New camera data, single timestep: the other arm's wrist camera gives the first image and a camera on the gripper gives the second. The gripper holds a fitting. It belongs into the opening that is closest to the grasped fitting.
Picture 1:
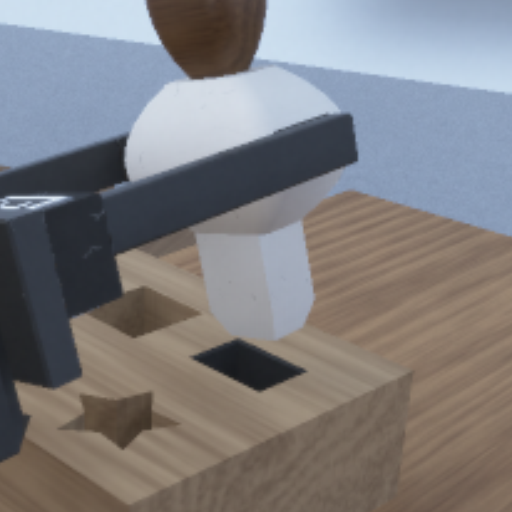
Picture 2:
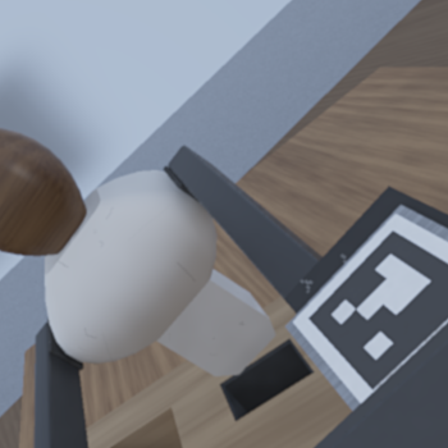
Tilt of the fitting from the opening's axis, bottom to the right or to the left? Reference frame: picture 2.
Right
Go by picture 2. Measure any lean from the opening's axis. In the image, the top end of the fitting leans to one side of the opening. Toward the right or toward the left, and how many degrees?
Toward the left, 15°
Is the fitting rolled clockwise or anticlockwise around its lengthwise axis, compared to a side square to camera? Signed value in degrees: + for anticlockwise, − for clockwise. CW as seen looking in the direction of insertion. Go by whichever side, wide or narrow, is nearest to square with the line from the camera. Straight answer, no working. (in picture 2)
-16
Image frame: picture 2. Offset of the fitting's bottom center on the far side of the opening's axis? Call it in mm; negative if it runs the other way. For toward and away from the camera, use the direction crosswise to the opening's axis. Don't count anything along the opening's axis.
2.0
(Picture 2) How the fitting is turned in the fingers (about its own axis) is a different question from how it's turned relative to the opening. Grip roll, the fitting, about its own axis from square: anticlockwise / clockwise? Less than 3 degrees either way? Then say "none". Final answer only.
none
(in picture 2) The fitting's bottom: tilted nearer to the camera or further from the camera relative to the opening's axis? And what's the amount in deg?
2 degrees further
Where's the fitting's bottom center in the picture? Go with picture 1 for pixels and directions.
[266, 331]
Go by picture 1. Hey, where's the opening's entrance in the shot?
[248, 364]
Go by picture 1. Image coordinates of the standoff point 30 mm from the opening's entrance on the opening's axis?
[254, 244]
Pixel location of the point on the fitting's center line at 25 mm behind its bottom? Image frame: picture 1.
[247, 226]
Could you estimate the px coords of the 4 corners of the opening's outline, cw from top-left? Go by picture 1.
[193, 357], [238, 339], [303, 370], [258, 390]
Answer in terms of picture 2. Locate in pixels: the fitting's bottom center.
[250, 344]
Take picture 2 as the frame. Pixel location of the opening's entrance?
[263, 378]
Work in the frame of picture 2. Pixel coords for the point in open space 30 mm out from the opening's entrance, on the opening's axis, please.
[195, 300]
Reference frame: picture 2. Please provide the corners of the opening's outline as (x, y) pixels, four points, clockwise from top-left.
[222, 384], [288, 341], [310, 372], [237, 418]
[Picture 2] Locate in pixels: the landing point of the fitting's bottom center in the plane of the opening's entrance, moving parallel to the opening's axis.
[270, 367]
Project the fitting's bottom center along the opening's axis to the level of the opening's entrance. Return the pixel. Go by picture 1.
[264, 365]
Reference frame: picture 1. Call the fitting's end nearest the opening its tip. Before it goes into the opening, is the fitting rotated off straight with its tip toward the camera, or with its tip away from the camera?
It's rotated with its tip toward the camera.
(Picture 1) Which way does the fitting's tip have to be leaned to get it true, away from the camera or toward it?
Away
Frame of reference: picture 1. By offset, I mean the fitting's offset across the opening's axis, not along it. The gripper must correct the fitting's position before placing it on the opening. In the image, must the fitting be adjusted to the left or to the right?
To the left
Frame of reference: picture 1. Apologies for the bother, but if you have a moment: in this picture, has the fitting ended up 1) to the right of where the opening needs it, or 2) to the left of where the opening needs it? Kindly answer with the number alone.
1
